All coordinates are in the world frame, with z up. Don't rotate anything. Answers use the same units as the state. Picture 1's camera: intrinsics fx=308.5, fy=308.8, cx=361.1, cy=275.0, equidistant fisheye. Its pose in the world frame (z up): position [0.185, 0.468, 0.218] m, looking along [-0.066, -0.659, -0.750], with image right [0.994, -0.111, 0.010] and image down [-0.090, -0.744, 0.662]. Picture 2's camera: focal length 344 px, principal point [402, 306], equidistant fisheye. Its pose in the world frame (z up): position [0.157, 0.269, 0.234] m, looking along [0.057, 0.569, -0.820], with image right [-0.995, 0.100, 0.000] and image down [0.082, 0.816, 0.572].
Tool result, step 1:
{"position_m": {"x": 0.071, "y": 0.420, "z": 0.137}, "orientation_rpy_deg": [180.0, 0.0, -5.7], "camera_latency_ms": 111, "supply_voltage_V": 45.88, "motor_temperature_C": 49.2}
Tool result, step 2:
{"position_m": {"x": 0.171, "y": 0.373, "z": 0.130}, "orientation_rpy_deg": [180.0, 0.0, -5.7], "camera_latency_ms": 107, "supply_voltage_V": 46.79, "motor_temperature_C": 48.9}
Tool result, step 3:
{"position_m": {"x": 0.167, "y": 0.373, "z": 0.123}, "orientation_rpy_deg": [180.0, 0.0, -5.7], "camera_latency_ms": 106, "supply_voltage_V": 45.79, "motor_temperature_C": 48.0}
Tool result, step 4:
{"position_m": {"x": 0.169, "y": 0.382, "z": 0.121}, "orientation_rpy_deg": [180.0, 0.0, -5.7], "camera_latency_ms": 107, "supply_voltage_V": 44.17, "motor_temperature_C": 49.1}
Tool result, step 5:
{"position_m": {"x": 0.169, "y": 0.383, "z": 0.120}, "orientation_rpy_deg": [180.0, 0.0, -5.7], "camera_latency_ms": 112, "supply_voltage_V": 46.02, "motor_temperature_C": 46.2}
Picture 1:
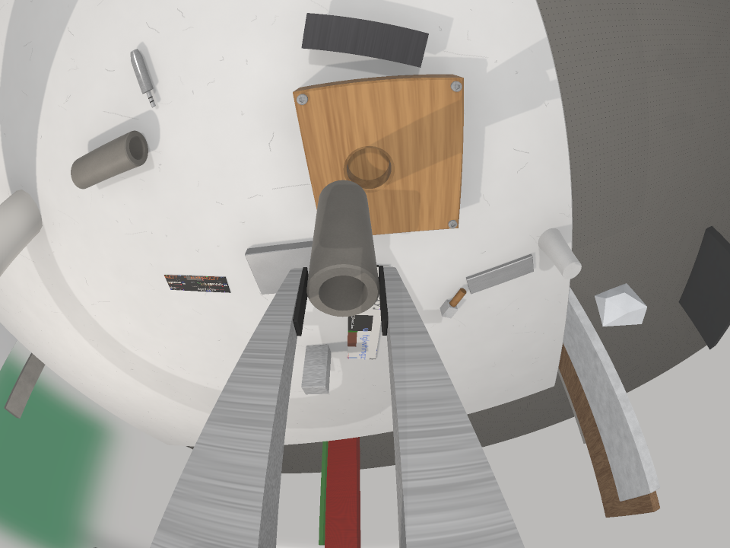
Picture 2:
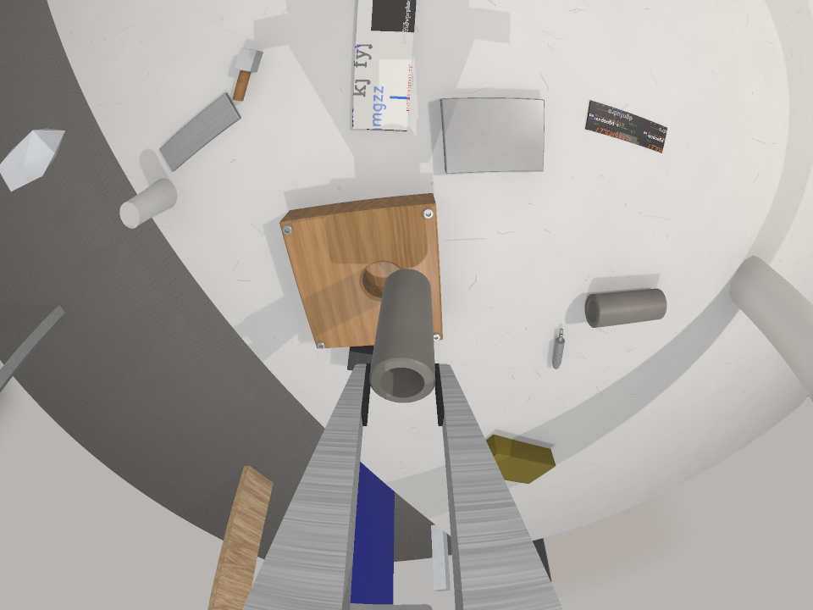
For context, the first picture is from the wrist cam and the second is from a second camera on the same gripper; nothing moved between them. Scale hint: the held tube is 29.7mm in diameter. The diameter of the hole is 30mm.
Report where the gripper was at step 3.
{"x": 0.167, "y": 0.373, "z": 0.123}
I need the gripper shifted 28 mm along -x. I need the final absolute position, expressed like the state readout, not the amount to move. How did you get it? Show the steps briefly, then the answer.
Now at {"x": 0.169, "y": 0.383, "z": 0.120}
Move by {"x": -0.028, "y": 0.000, "z": 0.000}
x: 0.169 - 0.028 = 0.141
y: 0.383 + 0.000 = 0.383
z: 0.120 + 0.000 = 0.120
=> {"x": 0.141, "y": 0.383, "z": 0.120}
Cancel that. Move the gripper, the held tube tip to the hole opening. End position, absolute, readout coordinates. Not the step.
{"x": 0.187, "y": 0.392, "z": 0.094}
